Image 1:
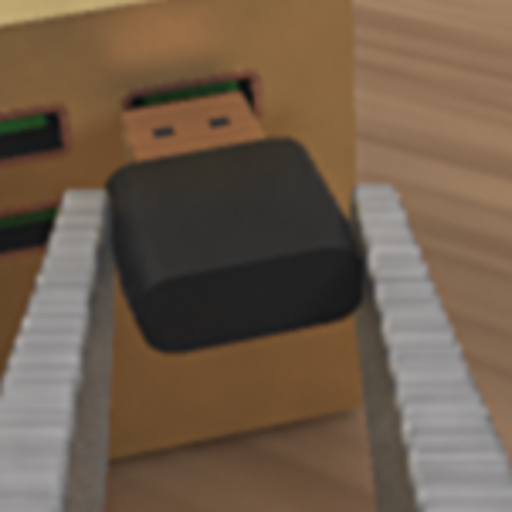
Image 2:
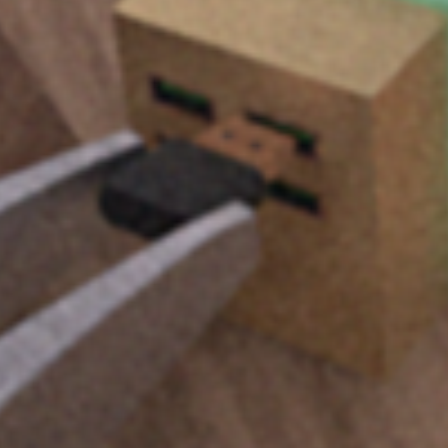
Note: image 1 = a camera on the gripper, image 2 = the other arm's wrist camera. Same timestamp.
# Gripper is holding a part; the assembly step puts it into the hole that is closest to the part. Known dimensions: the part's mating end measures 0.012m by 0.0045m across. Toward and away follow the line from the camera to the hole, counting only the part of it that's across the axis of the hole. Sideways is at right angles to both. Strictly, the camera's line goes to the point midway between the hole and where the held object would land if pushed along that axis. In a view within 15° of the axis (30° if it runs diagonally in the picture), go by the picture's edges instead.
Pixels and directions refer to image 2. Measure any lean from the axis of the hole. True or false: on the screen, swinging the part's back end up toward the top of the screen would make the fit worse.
True

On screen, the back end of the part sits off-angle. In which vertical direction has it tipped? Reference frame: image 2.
Up

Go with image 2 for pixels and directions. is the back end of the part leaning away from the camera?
no

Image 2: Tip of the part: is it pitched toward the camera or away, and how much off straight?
Away, 10.6°

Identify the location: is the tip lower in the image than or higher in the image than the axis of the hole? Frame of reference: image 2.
Higher

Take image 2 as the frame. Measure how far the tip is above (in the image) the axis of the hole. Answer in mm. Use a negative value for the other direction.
+1.9
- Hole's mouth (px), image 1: (193, 106)
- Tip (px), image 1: (183, 122)
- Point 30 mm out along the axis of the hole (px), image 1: (266, 342)
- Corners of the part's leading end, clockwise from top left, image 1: (120, 111), (240, 90), (245, 132), (126, 153)
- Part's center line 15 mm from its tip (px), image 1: (213, 199)
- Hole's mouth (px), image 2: (282, 135)
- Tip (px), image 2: (261, 139)
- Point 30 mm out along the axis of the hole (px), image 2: (170, 252)
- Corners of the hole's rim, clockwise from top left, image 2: (248, 110), (315, 134), (317, 160), (250, 136)
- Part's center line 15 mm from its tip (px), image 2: (206, 178)
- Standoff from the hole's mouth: 3.4 mm
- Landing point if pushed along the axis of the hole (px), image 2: (273, 127)
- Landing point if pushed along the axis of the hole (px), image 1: (177, 100)
